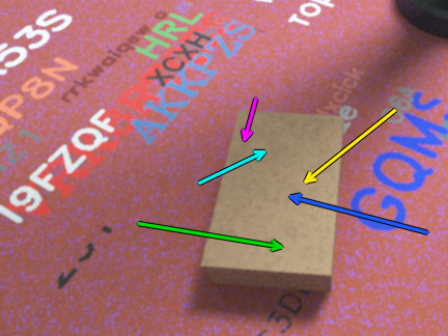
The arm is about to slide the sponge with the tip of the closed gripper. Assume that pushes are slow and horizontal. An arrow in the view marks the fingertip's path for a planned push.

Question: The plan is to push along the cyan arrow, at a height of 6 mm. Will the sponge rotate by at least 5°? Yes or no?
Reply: Yes
